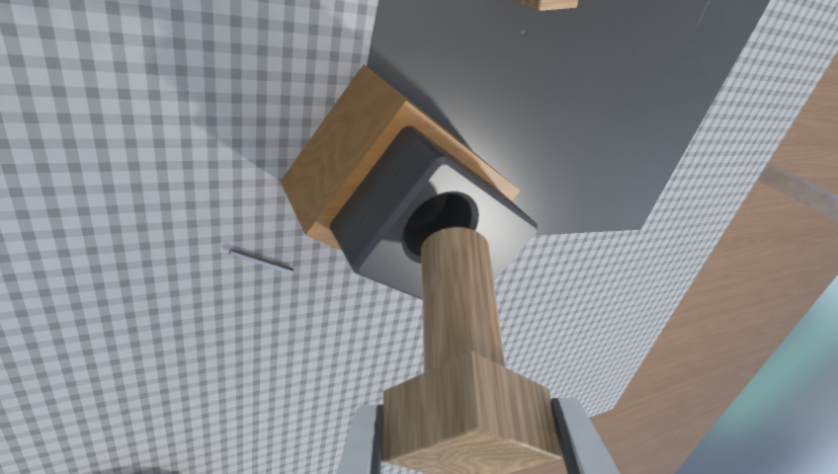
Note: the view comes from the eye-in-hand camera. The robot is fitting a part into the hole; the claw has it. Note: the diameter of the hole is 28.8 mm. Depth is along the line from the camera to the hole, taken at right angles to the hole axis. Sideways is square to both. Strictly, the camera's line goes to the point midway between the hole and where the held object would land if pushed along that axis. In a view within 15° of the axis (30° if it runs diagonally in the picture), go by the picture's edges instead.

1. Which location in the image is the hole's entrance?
[441, 229]

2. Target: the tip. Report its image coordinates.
[454, 247]

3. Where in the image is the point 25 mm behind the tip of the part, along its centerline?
[459, 306]

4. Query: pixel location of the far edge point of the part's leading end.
[467, 263]

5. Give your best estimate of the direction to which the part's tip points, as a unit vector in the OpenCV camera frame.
[-0.01, -0.76, 0.65]

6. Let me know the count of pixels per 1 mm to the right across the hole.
2.7

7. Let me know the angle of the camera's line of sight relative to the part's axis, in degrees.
51°

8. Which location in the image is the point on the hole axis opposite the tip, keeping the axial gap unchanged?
[456, 246]

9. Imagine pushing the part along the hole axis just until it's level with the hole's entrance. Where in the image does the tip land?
[439, 229]
